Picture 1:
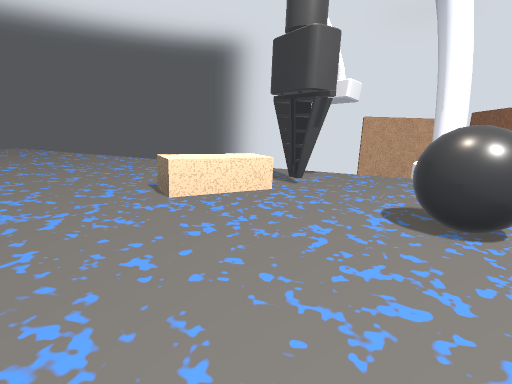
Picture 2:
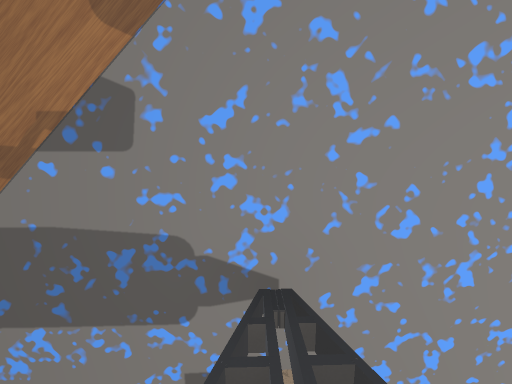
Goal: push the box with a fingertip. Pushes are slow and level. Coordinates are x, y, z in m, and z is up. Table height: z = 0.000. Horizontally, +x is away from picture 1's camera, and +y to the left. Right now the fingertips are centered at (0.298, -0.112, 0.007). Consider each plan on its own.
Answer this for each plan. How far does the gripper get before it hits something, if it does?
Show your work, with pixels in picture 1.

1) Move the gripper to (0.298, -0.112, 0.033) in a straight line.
Path of the gripper's tip: (295, 177) to (296, 155)
Height above the table: 0.007 m to 0.033 m
Nothing is in the way.
Answer: All the way

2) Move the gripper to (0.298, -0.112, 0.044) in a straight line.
Path of the gripper's tip: (295, 177) to (297, 147)
Height above the table: 0.007 m to 0.044 m
Nothing is in the way.
Answer: All the way

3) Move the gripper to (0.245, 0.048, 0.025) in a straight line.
Path of the gripper's tip: (295, 177) to (150, 162)
Height above the table: 0.007 m to 0.025 m
After 0.045 m, a finger hits the box at (264, 155).
Answer: About 0.045 m
